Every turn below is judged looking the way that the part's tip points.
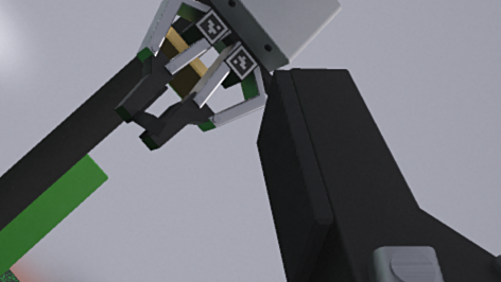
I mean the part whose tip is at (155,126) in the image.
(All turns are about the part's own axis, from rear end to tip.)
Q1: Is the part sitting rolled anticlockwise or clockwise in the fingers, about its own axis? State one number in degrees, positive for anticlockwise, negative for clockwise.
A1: -16
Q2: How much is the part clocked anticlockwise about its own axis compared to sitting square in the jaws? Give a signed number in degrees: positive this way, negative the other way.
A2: -16
